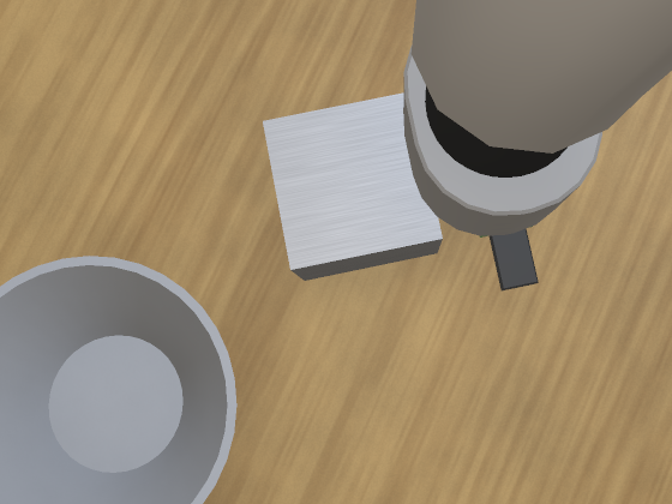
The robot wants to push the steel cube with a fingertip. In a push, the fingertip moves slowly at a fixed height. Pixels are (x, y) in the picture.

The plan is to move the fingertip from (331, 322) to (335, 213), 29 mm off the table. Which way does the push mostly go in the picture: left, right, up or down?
up

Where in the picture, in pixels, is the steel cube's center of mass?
(355, 191)

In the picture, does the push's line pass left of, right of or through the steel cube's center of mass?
Left of it

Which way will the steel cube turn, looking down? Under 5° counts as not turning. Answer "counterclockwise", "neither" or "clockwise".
clockwise
